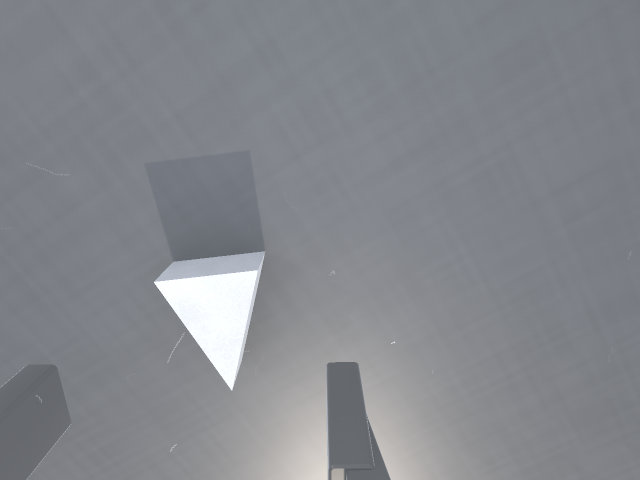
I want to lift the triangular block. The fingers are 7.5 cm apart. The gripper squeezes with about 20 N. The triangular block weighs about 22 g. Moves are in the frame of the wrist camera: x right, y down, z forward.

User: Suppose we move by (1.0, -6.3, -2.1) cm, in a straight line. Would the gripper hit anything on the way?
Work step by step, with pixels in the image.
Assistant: Path of the gripper's tip: (195, 394) to (208, 158)
Height above the table: 6.9 cm to 6.9 cm
Nothing is in the way.
Answer: No.
